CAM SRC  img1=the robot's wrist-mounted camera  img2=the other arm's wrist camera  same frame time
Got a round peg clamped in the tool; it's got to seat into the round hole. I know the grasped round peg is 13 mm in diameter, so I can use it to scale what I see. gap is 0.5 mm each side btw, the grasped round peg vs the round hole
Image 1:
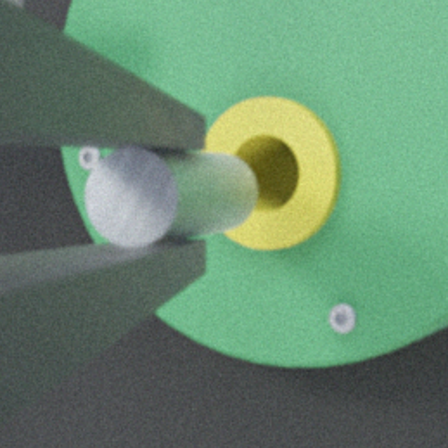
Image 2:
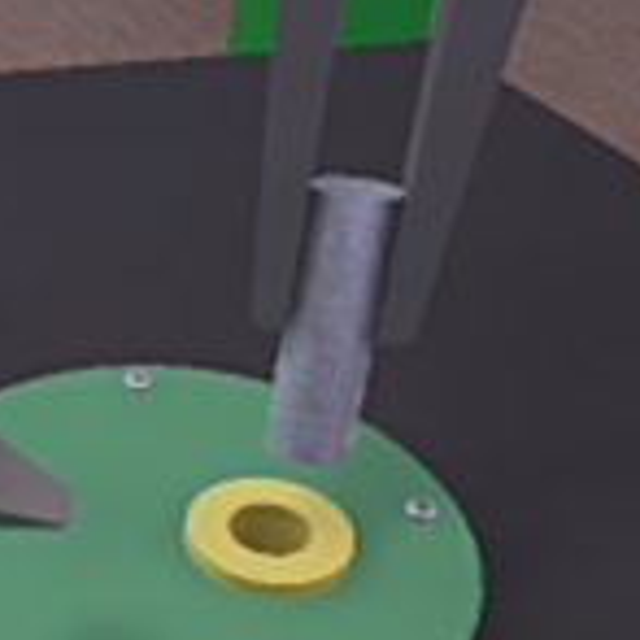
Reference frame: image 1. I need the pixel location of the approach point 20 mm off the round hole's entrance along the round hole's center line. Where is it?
(209, 173)
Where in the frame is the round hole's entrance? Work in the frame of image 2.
(269, 528)
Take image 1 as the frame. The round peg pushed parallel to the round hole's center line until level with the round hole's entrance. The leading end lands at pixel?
(263, 190)
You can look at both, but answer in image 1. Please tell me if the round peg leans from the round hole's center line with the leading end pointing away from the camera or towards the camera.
Away
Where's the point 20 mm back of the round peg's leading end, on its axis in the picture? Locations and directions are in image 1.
(179, 194)
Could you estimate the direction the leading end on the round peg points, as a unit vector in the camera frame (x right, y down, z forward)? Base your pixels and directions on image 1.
[0.32, 0.00, 0.95]
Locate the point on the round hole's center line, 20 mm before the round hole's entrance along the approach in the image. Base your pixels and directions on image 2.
(290, 426)
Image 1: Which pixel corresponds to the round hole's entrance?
(264, 173)
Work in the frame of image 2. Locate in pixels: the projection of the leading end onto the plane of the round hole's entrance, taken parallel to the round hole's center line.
(289, 532)
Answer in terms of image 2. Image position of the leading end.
(306, 448)
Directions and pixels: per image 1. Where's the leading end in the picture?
(219, 192)
